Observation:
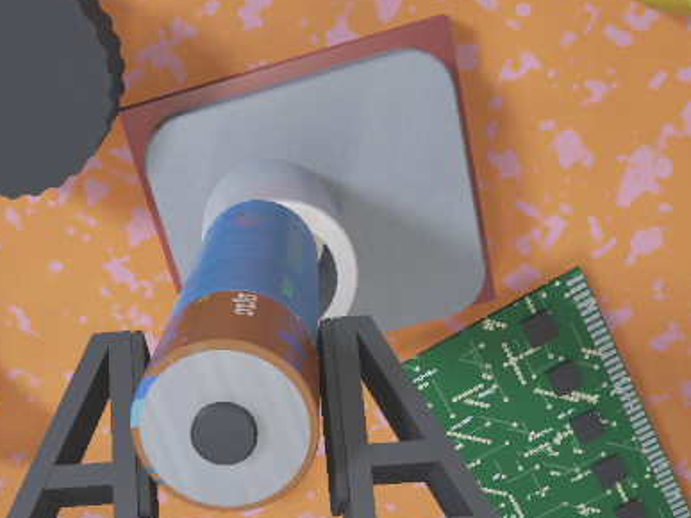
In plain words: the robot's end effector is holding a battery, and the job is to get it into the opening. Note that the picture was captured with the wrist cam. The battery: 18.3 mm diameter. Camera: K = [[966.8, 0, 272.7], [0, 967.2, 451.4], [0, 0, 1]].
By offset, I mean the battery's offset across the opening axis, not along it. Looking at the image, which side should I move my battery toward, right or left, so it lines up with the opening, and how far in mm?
Right, 2.6 mm
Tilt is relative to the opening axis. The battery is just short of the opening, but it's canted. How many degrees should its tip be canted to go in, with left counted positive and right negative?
+5°
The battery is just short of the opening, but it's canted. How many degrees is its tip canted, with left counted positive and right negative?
-5°
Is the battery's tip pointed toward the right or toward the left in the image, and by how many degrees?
Toward the right, 5°
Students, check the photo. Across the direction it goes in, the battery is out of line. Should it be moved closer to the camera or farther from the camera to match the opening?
Farther
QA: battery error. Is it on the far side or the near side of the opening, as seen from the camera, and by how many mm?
Near side, 5.1 mm
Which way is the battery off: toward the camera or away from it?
Toward the camera, 5.1 mm.
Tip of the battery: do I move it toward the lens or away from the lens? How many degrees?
Toward the lens, 2°
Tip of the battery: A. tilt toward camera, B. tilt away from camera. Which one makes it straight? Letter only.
A
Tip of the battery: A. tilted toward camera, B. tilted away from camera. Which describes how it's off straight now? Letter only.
B
